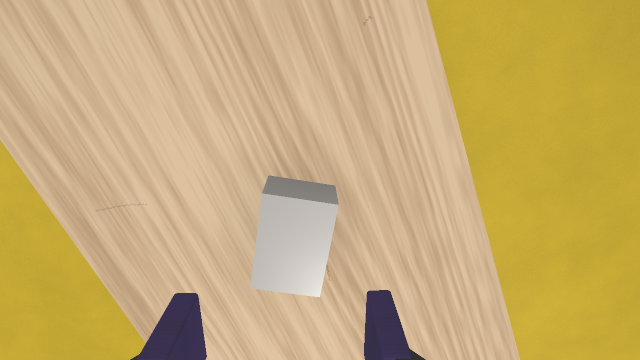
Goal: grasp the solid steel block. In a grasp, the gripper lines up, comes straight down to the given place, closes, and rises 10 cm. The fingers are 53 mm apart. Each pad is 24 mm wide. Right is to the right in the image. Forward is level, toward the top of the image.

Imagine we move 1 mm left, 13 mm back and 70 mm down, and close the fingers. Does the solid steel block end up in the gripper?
Yes

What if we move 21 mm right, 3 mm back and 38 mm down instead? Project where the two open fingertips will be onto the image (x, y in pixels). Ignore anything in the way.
(278, 267) and (400, 266)
